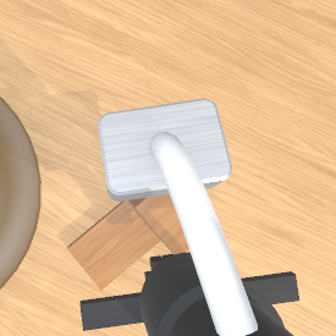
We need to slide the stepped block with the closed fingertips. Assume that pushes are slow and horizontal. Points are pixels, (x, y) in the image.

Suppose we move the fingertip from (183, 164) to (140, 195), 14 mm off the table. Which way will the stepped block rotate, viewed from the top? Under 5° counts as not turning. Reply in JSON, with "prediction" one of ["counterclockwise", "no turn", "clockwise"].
{"prediction": "counterclockwise"}
